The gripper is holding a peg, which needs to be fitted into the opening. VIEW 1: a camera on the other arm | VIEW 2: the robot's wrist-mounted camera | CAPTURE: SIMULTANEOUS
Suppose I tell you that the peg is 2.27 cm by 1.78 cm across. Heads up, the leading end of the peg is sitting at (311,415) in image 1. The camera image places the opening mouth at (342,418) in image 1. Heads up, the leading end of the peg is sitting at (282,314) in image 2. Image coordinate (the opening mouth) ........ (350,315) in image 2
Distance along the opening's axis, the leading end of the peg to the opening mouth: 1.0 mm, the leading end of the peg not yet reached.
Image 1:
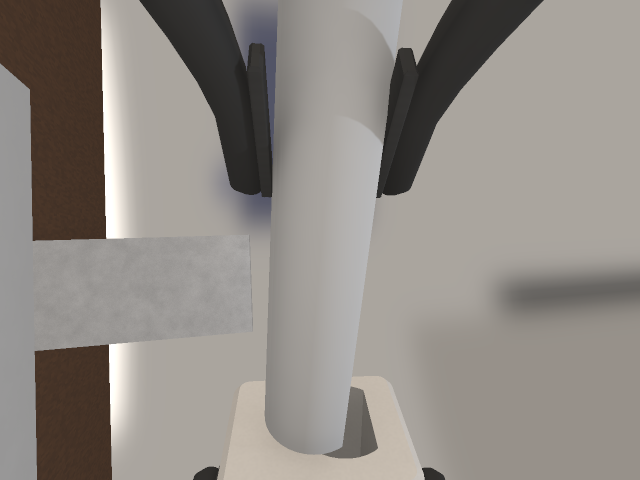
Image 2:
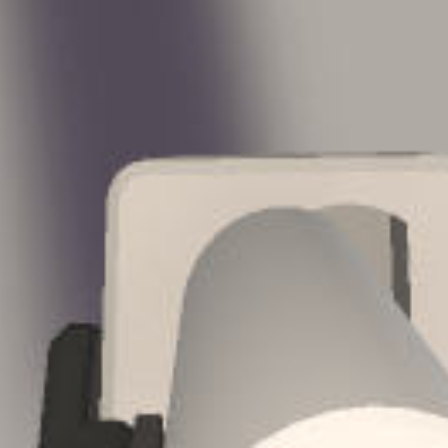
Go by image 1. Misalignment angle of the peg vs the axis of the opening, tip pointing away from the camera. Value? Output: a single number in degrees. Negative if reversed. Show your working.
Tip at (311,415)
50 mm back along its center line: (329,222)
If it were straight, that would be at (310,218)
The difference has a component of 3.4 px nearer to the camera
At about 1.43 px/mm, that's 3.4 / 1.43 = 2.4 mm
Its back end leans asin(2.4 / 50) = 3° that way, so its tip points further from the camera
Answer: 3
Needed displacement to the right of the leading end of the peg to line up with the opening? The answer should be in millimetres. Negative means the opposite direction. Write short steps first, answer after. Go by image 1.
Tip at (311,415), opening at (342,418)
Gap along the axis ≈ 1.0 mm
Pushed straight in, it lands at (311,418)
Its miss has a component of 31.1 px to the left
Scale that way ≈ 4.08 px/mm
Offset = 31.1 / 4.08 = 7.6 mm
Answer: 7.6
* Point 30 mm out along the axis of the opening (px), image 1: (345,309)
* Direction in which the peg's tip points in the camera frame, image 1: [-0.08, 0.92, 0.37]
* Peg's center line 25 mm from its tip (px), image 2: (295,363)
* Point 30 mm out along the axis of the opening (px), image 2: (358,356)
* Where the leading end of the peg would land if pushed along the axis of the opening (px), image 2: (282,313)
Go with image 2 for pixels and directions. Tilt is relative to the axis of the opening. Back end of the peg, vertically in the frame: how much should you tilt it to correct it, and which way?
3°, up
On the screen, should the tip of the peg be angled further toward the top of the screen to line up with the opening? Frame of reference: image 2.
No
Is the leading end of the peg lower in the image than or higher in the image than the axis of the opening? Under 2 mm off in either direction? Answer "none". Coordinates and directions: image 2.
none
